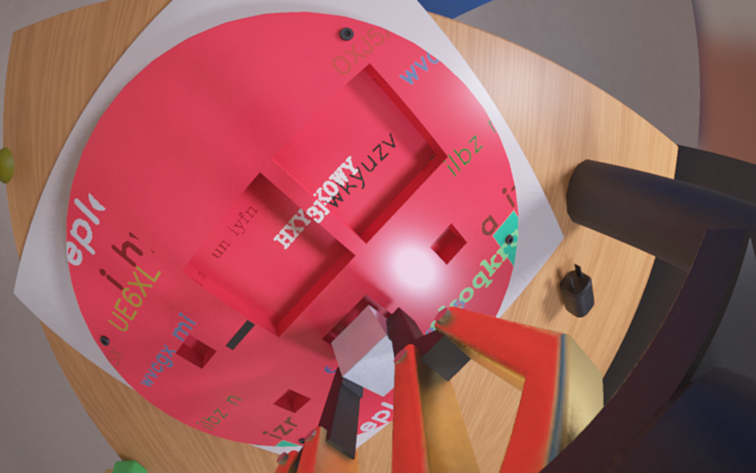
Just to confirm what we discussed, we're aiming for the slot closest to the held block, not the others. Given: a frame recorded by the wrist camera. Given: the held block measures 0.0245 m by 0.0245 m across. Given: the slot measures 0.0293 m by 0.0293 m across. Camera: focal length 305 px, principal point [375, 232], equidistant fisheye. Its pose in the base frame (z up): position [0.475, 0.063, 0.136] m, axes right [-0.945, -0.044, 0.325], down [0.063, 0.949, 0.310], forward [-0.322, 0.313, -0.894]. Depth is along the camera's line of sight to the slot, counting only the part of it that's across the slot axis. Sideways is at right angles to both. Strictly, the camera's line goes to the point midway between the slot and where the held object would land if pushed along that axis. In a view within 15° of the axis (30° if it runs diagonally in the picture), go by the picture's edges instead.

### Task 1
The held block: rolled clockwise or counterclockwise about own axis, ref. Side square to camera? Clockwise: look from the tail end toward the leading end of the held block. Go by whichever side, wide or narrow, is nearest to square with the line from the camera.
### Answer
Counterclockwise
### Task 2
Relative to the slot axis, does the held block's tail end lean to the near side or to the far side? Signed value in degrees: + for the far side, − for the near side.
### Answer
-2
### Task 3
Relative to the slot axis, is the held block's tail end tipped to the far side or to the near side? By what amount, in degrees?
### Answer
Near side, 2°
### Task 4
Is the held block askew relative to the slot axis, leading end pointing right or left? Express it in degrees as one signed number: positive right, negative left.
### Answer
+1
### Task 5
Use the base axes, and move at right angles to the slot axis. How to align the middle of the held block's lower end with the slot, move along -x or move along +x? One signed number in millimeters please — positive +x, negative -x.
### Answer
+0.6
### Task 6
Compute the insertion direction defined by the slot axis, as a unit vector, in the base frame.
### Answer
[0.00, 0.00, -1.00]
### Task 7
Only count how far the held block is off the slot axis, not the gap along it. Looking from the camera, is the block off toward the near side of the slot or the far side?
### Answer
Far side
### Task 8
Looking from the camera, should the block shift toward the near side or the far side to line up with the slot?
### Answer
Near side
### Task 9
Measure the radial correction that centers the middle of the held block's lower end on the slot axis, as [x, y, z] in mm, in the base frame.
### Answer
[0.6, -0.9, 0.0]
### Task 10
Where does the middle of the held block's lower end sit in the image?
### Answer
[368, 336]
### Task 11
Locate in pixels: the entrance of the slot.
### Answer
[365, 332]
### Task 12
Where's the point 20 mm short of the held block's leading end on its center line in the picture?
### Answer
[382, 364]
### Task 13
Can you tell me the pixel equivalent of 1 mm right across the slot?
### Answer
2.1
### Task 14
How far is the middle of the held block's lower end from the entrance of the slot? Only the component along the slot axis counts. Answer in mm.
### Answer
2.5 mm
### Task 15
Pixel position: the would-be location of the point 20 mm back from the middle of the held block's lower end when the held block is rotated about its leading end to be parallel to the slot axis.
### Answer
[383, 364]
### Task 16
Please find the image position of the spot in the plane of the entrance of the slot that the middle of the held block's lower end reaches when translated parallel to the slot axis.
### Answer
[366, 333]
